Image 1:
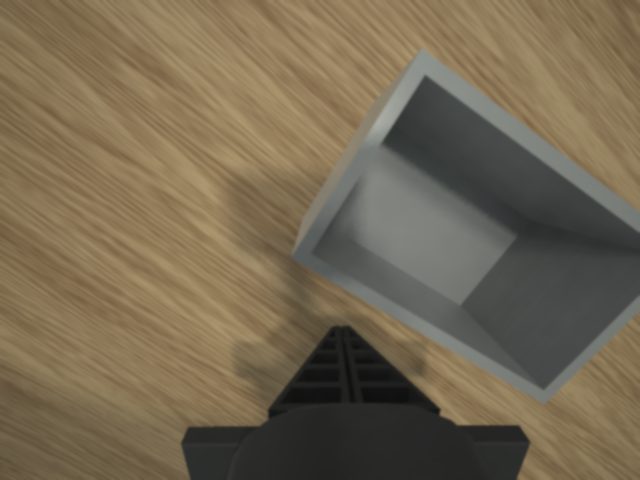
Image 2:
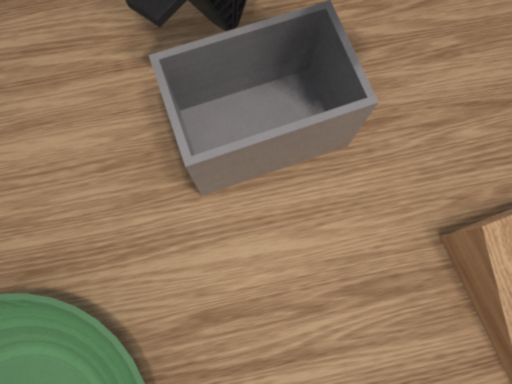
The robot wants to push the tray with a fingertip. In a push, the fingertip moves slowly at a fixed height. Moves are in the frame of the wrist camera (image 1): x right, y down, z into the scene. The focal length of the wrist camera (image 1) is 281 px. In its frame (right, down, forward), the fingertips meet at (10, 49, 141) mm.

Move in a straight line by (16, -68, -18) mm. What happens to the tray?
It slides, and turns clockwise by about 20° (seen from above).
